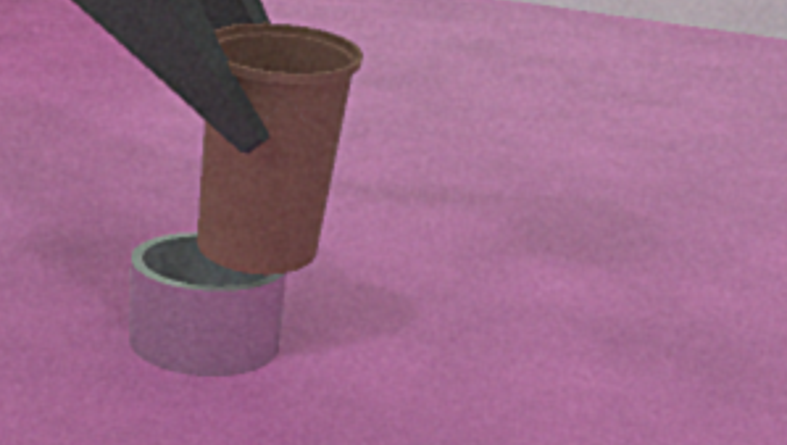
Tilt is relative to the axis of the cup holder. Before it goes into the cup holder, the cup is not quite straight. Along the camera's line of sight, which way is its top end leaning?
Toward the camera
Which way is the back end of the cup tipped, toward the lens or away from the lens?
Toward the lens
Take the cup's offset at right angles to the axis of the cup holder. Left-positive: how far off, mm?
-11.4 mm
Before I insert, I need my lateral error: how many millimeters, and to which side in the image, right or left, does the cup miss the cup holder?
11.4 mm, right
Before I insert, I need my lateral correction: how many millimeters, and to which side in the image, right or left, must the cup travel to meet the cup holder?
11.4 mm, left
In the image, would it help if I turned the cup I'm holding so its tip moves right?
Yes
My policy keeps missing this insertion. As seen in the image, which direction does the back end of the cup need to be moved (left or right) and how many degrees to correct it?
Left, 1.9 degrees
